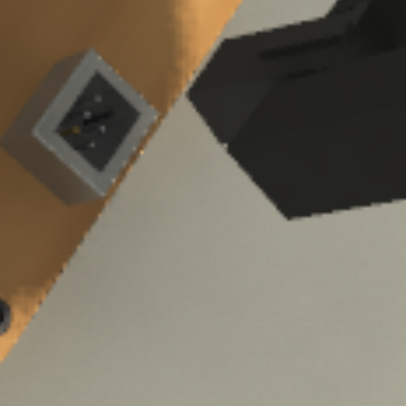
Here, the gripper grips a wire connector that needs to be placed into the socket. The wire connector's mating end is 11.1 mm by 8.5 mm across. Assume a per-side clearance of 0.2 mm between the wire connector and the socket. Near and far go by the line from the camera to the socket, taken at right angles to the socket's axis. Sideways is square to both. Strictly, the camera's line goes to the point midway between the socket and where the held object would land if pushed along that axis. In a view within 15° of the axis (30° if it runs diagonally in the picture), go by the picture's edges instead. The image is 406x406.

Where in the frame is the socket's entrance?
(98, 122)
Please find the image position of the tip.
(220, 92)
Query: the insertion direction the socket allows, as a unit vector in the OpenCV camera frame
[-0.65, 0.02, 0.76]
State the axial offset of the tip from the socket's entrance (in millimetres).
21.9
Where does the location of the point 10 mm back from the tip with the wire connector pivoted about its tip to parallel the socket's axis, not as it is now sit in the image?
(265, 78)
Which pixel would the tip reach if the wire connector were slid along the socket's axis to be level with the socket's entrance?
(133, 119)
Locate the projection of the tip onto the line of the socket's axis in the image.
(184, 94)
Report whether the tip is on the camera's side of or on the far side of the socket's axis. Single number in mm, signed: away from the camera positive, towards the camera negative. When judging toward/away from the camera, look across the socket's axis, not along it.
5.6
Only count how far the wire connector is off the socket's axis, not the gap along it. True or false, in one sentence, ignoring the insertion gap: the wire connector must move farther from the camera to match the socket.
False, it must not move farther from the camera.
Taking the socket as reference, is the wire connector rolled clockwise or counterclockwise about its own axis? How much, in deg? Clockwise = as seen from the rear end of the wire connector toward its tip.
4.5° clockwise
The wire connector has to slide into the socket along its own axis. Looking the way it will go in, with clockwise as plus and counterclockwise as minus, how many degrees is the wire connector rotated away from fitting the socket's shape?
+4.5°
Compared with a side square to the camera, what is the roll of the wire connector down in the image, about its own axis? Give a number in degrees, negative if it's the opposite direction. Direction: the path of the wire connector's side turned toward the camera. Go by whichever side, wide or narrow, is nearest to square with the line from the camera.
32.9
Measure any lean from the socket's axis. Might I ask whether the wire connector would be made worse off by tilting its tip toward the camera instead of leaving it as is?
Yes
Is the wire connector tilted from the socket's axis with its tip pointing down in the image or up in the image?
Up
